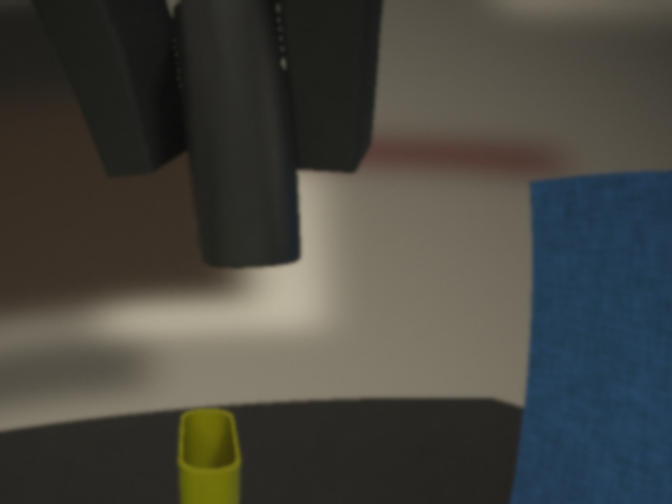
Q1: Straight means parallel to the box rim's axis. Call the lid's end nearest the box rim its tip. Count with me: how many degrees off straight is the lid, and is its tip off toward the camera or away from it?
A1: 4 degrees, away from the camera.
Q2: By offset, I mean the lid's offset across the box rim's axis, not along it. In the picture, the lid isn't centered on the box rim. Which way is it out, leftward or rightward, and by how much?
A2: Rightward, 5.1 mm
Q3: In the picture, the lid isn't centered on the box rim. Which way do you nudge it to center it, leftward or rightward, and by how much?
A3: Leftward, 5.1 mm
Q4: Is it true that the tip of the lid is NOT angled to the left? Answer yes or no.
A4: yes
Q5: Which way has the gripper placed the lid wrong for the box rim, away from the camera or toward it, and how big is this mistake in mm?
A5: Away from the camera, 5.6 mm.
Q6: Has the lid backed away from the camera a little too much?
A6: Yes
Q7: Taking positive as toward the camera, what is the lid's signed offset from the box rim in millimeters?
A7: -5.6 mm
